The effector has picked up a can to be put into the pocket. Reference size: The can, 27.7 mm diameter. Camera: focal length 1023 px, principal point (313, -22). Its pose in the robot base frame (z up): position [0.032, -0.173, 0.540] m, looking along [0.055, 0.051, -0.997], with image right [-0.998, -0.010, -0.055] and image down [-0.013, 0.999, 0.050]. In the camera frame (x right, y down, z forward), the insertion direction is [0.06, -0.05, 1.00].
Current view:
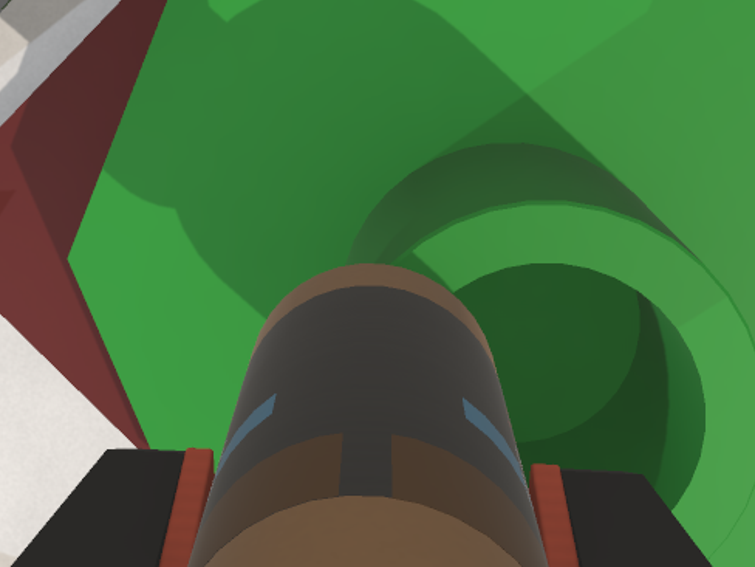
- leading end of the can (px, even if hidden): (371, 377)
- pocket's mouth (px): (547, 415)
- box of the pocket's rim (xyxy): [393, 264, 704, 565]
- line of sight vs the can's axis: 24.1 deg
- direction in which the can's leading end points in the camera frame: [0.06, -0.05, 1.00]
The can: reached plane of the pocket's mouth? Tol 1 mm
yes
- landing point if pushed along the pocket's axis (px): (371, 376)
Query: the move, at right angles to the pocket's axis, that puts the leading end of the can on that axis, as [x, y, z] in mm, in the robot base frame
[-19.9, 3.8, 0.0]
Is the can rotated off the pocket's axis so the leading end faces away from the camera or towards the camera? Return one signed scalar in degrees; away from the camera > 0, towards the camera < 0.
0.1
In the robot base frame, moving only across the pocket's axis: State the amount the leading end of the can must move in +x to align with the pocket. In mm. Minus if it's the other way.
-20
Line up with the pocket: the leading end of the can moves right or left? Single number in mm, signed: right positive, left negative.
19
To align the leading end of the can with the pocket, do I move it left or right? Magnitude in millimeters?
right, 19 mm
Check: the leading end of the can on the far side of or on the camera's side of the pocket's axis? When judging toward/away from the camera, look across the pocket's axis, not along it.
camera's side
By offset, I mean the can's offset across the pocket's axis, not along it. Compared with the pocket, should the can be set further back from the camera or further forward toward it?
Further back
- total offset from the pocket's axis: 20 mm
